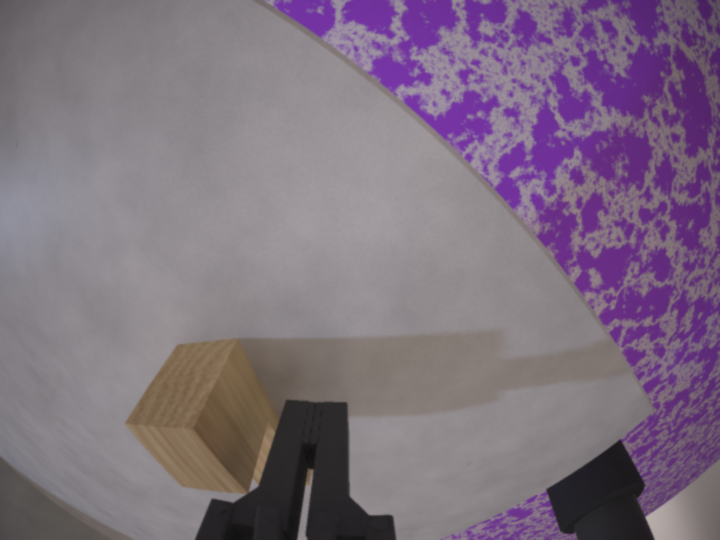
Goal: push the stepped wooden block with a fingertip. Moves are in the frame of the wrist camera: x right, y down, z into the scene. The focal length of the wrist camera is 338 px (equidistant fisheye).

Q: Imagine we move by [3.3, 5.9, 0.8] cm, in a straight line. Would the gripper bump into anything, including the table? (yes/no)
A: no
